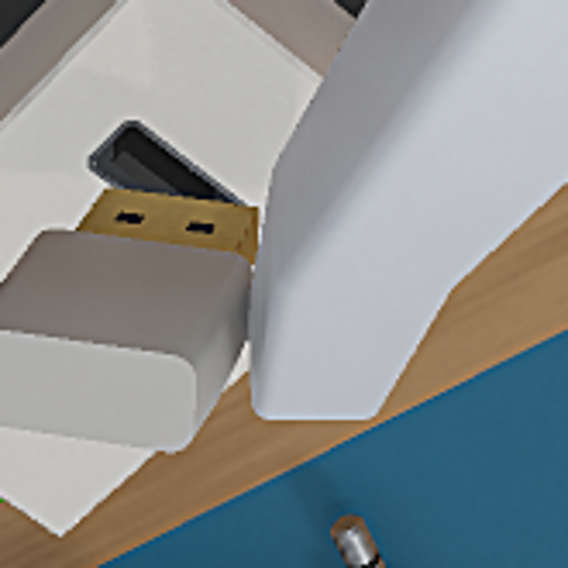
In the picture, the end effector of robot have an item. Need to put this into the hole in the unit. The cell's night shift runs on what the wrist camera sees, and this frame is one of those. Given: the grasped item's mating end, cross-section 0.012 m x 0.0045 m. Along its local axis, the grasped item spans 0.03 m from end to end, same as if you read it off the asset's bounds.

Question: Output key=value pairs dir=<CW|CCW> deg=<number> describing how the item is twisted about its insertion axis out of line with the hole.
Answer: dir=CCW deg=39
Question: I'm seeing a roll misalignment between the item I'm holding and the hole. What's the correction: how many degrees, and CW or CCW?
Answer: 39° CW
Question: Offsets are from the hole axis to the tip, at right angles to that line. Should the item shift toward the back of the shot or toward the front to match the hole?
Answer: Toward the back
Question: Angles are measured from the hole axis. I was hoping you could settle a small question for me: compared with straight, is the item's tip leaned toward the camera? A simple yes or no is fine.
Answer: No
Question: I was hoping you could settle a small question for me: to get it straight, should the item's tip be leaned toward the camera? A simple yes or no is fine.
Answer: Yes
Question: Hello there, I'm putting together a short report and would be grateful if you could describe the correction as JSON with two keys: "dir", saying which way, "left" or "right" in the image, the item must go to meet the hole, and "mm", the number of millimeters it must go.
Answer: {"dir": "left", "mm": 0.9}
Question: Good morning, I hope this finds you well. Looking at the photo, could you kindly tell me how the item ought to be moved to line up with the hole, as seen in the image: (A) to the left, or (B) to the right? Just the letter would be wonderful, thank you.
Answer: A
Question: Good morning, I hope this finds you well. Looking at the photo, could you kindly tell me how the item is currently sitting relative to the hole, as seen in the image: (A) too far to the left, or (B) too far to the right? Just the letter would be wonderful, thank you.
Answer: B
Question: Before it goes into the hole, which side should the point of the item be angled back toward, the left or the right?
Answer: It should be angled back toward the left.
